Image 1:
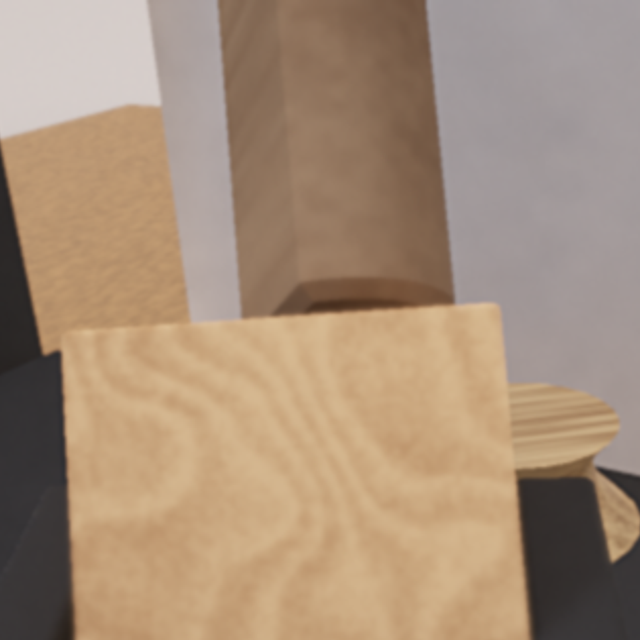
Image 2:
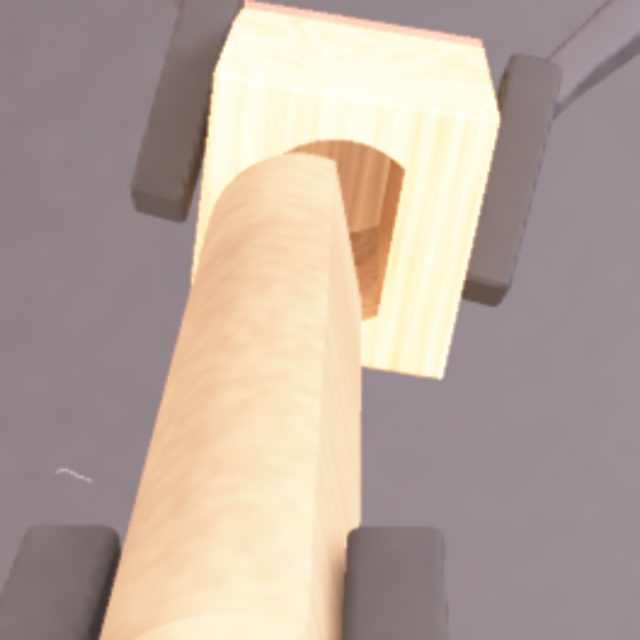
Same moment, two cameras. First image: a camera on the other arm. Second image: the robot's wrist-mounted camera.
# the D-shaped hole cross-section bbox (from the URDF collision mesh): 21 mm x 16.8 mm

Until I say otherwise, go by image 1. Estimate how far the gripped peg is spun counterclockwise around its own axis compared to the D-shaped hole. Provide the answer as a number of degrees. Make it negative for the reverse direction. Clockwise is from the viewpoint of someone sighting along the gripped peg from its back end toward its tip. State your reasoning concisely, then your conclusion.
Across its tip, its midline runs from [259, 331] to [410, 335]
Matched to the D-shaped hole, that would run from [257, 339] to [416, 327]
So it's rolled about 20° counterclockwise
Answer: 20
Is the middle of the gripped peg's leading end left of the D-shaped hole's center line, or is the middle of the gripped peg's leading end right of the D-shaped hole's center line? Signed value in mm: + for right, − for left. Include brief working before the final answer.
Tip at [336, 333], D-shaped hole at [291, 371]
Gap along the axis ≈ 2.9 mm
Pushed straight in, it lands at [339, 368]
Its miss has a component of 48.2 px right
Scale that way ≈ 12.46 px/mm
Offset = 48.2 / 12.46 = 3.9 mm
Answer: 3.9
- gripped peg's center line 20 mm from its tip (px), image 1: [316, 98]
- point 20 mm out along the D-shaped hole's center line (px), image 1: [274, 132]
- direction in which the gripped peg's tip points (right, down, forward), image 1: [0.09, 0.99, -0.12]
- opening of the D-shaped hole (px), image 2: [334, 235]
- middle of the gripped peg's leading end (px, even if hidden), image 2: [297, 240]
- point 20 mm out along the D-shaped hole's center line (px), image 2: [328, 305]
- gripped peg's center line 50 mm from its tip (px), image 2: [272, 466]
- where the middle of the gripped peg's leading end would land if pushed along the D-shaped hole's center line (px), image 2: [299, 231]
